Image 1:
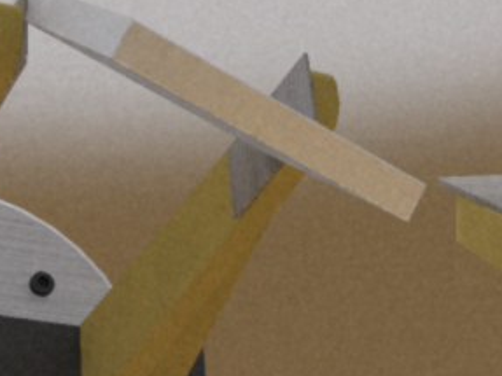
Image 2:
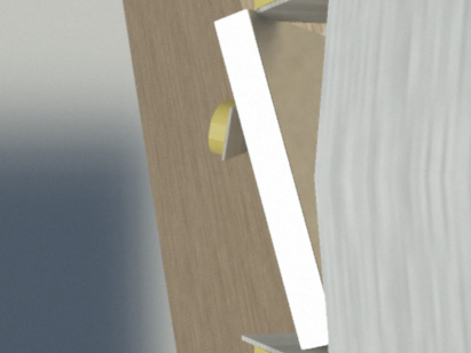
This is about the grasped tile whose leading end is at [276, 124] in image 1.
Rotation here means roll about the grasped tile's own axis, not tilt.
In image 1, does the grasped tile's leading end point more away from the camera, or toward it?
toward
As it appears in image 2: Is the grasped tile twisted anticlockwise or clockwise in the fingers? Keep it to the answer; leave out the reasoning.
anticlockwise
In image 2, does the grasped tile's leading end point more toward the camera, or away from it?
away
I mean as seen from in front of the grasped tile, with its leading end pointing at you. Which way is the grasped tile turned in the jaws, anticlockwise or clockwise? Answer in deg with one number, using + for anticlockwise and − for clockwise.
-16.0
